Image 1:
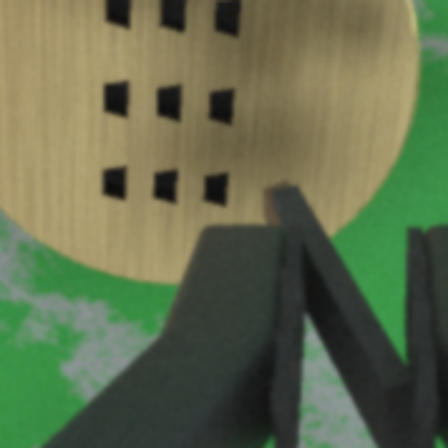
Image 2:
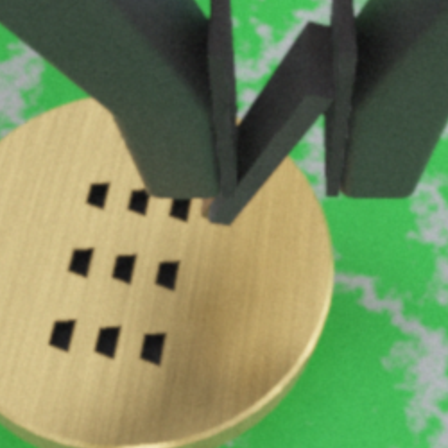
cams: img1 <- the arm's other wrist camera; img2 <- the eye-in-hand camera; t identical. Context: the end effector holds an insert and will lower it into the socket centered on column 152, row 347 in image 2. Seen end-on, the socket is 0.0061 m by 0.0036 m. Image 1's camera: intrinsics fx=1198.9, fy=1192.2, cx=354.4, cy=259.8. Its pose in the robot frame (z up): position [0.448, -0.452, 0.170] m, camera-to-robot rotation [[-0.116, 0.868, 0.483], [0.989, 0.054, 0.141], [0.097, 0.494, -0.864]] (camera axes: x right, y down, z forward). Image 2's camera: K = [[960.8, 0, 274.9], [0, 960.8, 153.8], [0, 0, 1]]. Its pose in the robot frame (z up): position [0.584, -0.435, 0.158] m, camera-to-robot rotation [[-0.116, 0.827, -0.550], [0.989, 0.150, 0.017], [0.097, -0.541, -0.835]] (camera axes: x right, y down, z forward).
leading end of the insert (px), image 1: [274, 199]
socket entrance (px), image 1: [215, 189]
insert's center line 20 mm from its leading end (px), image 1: [325, 291]
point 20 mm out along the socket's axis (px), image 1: [215, 255]
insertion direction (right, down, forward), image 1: [-0.10, -0.49, 0.86]
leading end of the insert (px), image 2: [211, 206]
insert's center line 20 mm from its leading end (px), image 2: [255, 147]
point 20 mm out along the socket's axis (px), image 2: [151, 296]
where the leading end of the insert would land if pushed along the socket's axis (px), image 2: [204, 285]
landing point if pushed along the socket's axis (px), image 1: [267, 116]
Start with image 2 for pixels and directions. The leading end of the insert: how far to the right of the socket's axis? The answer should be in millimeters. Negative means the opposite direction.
8.3
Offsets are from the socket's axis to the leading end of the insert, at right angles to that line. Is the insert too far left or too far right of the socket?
right
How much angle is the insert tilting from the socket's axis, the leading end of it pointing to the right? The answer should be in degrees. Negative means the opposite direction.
-14.1
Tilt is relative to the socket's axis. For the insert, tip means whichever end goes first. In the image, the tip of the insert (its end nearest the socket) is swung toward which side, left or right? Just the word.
left
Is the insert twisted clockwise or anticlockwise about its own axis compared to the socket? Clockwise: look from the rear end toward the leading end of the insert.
anticlockwise
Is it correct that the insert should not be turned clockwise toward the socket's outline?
No
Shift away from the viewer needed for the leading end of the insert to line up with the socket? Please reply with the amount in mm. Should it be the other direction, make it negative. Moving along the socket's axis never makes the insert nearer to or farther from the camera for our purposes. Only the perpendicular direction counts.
-11.2
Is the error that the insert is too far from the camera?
Yes
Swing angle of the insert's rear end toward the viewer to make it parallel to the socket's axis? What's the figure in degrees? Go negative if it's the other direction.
-6.3
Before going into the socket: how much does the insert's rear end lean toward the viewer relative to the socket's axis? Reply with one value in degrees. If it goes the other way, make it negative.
6.3
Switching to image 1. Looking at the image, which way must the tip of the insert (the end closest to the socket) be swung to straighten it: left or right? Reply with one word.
right
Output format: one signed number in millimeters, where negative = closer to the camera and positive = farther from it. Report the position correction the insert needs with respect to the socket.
11.5
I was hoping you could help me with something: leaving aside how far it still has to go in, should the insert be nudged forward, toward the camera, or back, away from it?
back
